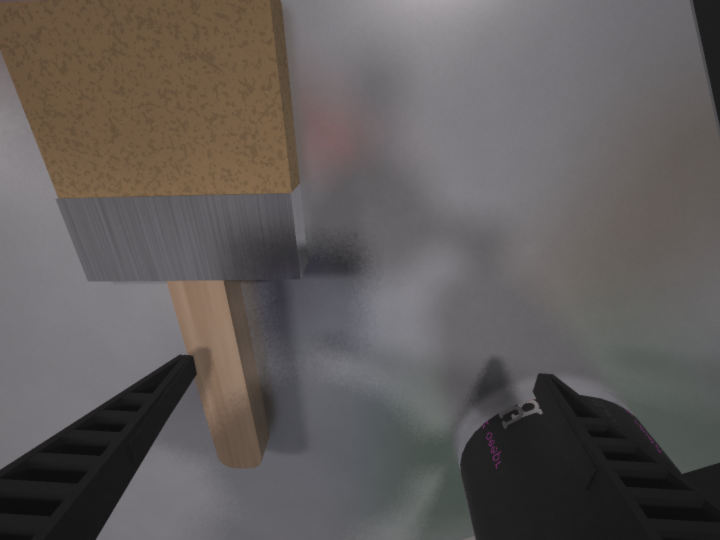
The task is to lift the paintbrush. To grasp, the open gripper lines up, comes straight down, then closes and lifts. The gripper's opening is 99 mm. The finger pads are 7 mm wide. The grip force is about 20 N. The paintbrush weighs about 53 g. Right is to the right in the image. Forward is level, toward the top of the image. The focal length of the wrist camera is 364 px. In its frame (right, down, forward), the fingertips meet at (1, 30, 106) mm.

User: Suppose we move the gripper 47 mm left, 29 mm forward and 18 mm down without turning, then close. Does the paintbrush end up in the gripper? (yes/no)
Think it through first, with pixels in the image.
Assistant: Open fingertips: (52, 246) and (372, 260)
Their height above the table: 9 mm
Way in: clear.
The fingers overlap it by 4 mm from their tips.
Width at the pads: 66 mm
Once gripped, the pads press on it head-on.
Weight: about 53 g
Center of mass: (194, 239), 3 mm horizontally from the middle of where it's gripped
The pads can hold that.
Answer: yes
